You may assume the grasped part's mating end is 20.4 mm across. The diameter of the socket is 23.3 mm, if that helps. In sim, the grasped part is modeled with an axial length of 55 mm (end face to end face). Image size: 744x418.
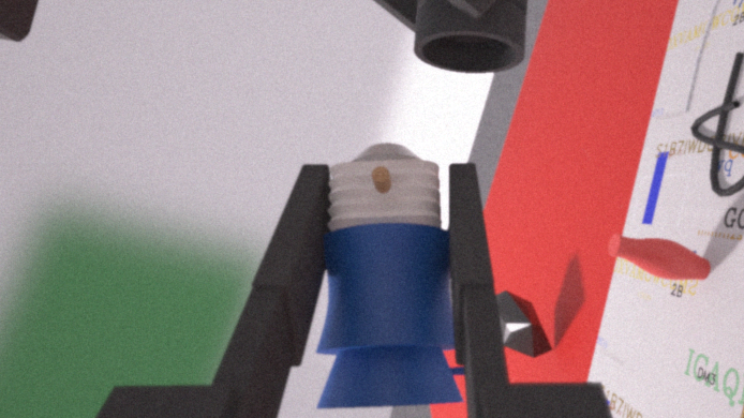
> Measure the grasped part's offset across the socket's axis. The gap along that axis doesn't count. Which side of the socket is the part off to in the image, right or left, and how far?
Left, 17.5 mm
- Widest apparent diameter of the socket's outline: 94 px
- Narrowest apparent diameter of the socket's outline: 36 px
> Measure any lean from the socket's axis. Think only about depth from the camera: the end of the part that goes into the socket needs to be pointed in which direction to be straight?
Toward the camera
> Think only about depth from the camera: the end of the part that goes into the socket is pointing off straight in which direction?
Away from the camera
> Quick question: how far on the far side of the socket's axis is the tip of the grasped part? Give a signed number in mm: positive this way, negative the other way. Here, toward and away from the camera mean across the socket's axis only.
-0.8
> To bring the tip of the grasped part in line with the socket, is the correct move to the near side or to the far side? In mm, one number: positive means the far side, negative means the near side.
0.8
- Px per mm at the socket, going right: 4.0
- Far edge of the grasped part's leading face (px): (388, 160)
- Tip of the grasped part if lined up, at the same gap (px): (461, 158)
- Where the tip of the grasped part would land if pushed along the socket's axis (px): (397, 47)
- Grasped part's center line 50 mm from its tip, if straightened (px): (366, 374)
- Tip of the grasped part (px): (387, 151)
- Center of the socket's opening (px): (468, 54)
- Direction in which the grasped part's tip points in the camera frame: [-0.04, -0.93, 0.37]
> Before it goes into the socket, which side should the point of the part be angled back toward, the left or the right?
It should be angled back toward the right.
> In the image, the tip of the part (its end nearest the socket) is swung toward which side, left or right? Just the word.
left
